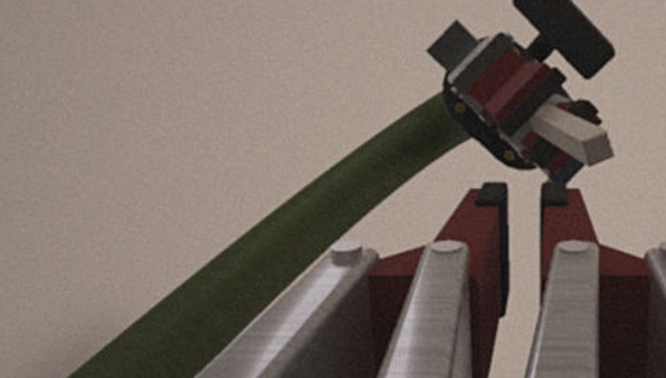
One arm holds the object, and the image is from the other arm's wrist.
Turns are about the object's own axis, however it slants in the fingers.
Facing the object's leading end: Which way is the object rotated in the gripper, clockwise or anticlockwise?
clockwise
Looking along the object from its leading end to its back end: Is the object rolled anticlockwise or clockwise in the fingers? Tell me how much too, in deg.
25 degrees clockwise
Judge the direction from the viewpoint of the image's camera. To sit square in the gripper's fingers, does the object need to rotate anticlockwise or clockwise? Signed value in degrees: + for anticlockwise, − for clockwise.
25
